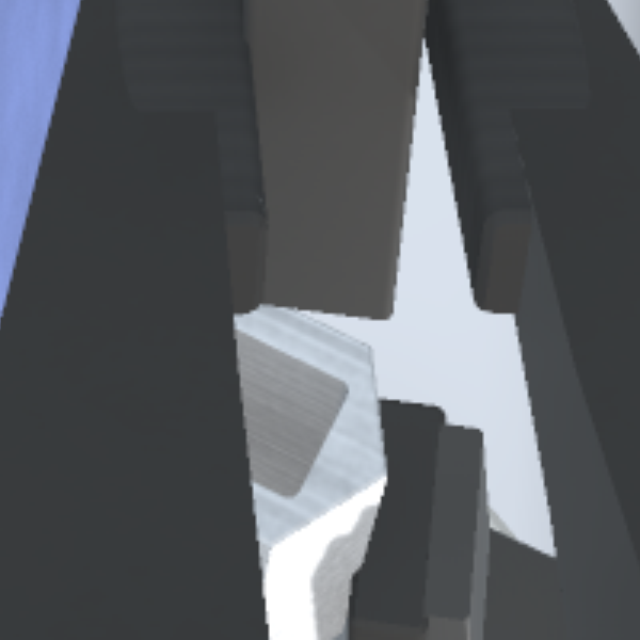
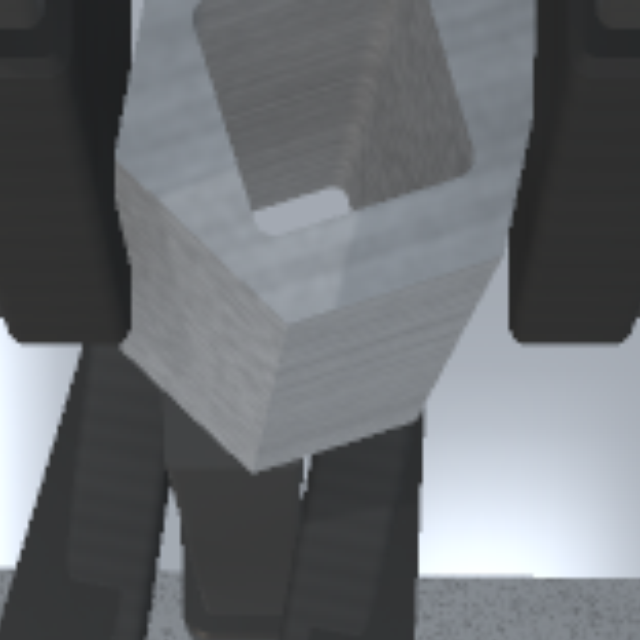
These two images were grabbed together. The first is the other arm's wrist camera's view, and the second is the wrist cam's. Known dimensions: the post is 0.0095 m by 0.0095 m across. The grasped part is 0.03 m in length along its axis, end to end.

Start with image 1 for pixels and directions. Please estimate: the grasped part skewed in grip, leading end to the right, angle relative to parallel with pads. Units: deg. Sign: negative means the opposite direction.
5
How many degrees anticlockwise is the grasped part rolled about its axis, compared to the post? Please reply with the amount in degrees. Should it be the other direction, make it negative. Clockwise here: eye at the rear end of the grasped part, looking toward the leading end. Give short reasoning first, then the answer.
Across its leading end, its midline runs from (144, 353) to (379, 470)
Matched to the post, that would run from (131, 389) to (390, 433)
So it's rolled about 18° anticlockwise
Answer: 18
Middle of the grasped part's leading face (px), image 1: (260, 411)
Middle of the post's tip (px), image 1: (323, 245)
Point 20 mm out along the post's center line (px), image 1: (314, 389)
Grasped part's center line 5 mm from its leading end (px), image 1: (254, 441)
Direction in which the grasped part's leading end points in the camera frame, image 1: [0.02, -0.63, -0.77]
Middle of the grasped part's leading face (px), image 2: (287, 298)
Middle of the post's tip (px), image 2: (233, 394)
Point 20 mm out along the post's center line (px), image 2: (223, 310)
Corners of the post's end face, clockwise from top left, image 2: (162, 320), (303, 321), (303, 468), (163, 467)
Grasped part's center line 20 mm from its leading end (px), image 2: (315, 172)
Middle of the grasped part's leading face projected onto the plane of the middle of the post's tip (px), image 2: (287, 400)
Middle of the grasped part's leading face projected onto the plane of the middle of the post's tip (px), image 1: (264, 242)
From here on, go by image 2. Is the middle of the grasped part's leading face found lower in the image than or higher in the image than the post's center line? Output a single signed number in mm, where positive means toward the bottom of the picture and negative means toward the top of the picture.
0.4
